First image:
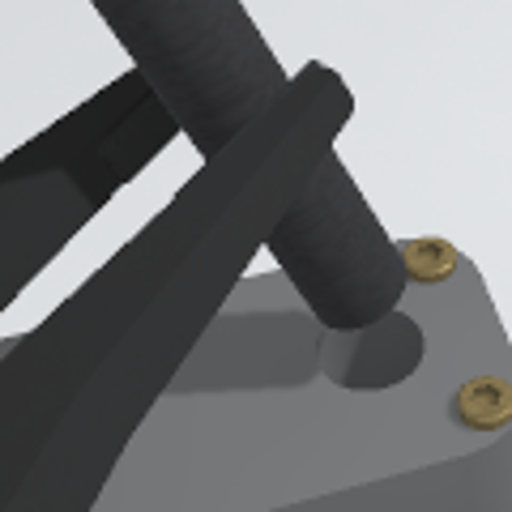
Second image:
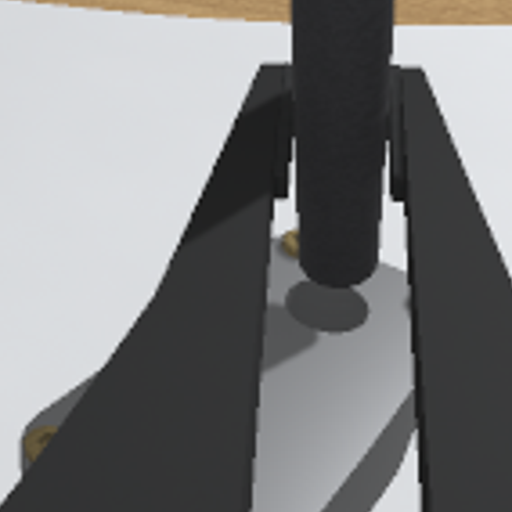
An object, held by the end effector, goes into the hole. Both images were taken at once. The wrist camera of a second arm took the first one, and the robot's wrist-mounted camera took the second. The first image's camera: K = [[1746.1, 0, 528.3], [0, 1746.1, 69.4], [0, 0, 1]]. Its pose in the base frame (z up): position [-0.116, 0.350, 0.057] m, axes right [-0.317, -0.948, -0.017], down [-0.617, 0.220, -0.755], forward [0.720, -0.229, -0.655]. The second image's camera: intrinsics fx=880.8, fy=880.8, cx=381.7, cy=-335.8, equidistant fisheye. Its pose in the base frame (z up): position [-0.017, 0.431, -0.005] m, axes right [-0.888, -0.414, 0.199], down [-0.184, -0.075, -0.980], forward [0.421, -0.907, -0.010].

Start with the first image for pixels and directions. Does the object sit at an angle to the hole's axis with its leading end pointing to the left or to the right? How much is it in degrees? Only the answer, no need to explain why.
18° right

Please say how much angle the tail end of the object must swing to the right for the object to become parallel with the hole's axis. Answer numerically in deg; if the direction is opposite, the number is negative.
+18

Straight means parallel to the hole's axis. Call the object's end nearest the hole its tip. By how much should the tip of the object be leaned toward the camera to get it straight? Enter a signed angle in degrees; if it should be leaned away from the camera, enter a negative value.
2°

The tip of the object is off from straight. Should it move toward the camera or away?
toward

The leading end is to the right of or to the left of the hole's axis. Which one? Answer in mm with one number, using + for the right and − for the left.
0.0
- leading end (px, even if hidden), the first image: (363, 292)
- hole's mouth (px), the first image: (369, 347)
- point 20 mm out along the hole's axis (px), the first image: (356, 229)
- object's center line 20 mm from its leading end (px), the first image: (290, 185)
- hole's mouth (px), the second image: (327, 305)
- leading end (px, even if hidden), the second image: (338, 261)
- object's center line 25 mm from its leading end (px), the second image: (340, 157)
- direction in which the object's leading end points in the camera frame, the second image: [-0.04, 0.96, 0.29]
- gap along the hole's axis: 9.7 mm
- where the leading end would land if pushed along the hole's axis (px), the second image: (327, 305)
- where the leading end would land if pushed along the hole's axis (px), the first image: (369, 347)
